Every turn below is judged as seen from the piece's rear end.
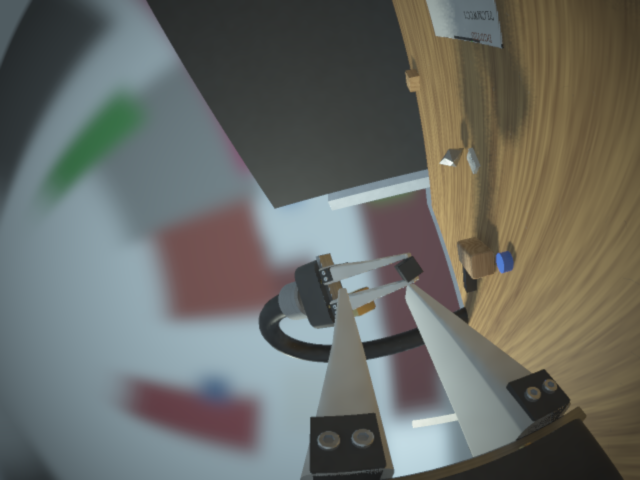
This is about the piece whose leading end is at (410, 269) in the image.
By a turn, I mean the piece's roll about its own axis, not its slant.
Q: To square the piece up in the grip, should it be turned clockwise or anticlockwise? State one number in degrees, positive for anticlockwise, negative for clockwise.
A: 15
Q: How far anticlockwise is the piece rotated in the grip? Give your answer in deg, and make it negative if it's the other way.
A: -15
